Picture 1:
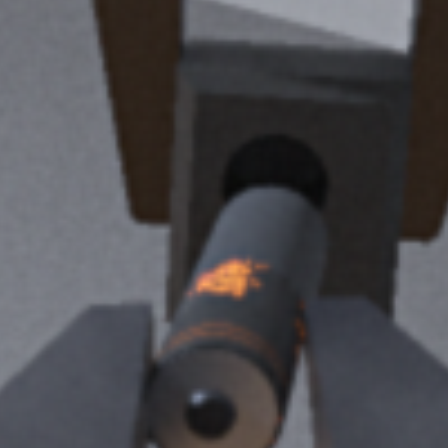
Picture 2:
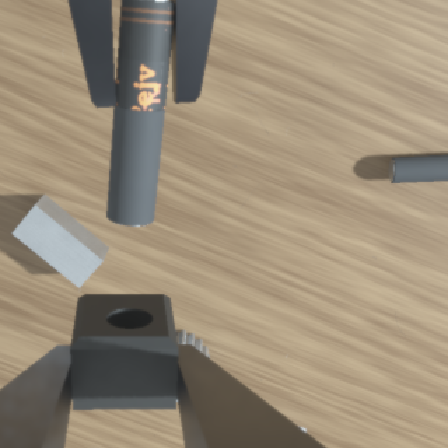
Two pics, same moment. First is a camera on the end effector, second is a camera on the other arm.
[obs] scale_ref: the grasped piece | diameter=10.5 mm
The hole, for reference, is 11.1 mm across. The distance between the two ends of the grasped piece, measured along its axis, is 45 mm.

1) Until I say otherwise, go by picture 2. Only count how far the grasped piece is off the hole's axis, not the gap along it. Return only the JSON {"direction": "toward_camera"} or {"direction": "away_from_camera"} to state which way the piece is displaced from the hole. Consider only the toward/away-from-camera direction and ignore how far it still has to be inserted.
{"direction": "toward_camera"}

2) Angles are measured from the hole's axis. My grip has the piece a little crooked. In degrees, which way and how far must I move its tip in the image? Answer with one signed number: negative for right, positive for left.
-5°
